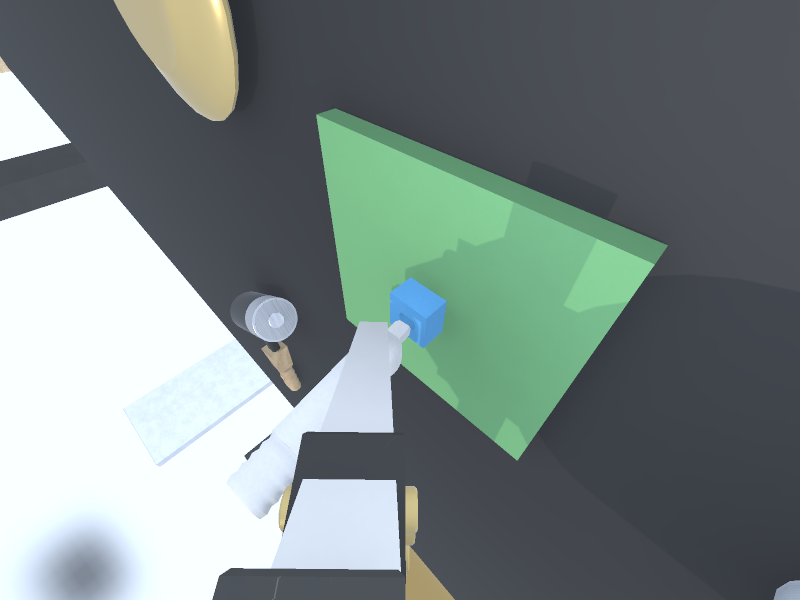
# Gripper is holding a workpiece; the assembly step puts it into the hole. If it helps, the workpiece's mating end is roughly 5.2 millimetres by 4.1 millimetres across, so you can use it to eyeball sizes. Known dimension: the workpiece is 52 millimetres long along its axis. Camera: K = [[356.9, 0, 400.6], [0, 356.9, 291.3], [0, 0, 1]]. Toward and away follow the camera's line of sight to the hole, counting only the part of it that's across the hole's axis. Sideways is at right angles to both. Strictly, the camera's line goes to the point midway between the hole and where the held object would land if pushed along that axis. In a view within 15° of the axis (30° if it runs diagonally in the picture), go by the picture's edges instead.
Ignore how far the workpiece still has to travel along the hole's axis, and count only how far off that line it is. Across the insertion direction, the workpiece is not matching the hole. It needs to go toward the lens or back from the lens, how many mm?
Toward the lens, 1 mm.

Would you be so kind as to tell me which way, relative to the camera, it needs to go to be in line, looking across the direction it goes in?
Toward the camera

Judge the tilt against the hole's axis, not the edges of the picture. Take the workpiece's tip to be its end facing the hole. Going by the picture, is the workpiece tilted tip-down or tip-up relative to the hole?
tip-up

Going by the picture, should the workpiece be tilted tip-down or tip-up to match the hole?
tip-down
